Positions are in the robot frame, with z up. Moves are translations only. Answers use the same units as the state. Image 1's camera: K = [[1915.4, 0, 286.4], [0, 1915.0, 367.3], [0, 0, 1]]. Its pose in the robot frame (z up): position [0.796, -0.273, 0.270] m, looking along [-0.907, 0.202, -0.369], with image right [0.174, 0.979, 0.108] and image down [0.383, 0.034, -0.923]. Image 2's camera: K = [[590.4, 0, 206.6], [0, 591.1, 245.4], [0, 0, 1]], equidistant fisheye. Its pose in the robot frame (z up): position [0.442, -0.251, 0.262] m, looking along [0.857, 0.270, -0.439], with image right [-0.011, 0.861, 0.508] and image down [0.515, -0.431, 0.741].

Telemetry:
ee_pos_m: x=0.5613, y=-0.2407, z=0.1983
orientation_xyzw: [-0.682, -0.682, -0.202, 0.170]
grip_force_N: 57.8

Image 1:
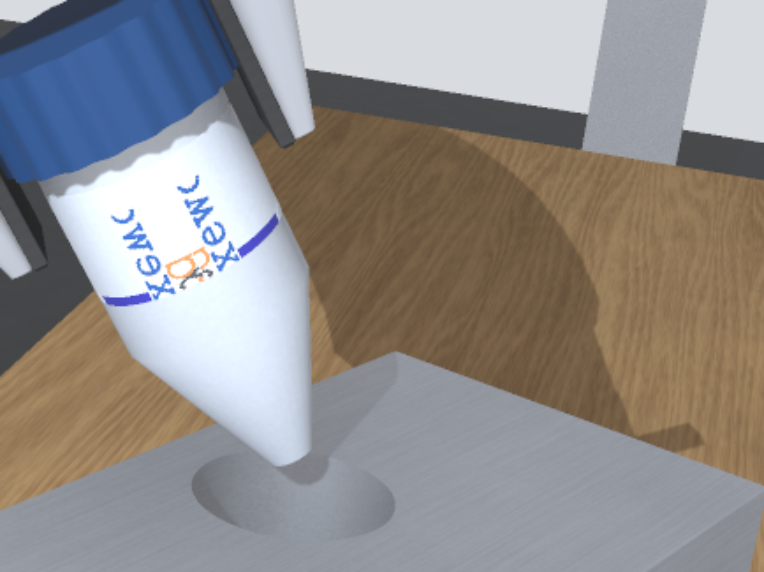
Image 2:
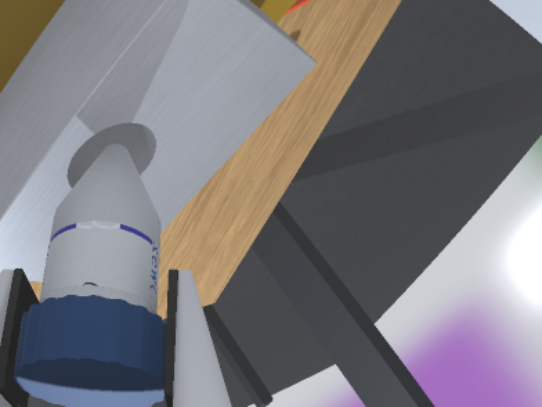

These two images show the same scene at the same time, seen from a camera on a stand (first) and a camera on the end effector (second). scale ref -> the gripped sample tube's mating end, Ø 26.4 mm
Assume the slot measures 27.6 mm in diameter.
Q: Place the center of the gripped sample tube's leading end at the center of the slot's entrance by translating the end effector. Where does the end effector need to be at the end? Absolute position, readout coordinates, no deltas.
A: x=0.5679, y=-0.2412, z=0.1953
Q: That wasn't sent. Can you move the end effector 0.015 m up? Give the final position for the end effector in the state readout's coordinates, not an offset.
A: x=0.5613, y=-0.2407, z=0.2133
